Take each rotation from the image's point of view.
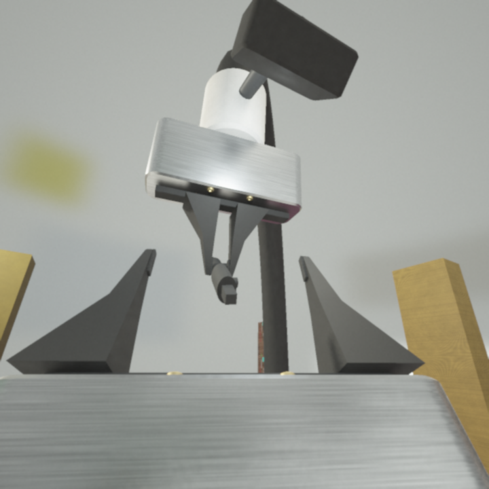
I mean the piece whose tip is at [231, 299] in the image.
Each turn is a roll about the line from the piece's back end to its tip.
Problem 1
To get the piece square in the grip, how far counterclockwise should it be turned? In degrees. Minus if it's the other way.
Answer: -8
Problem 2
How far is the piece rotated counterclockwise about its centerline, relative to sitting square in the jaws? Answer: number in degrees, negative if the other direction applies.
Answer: 8
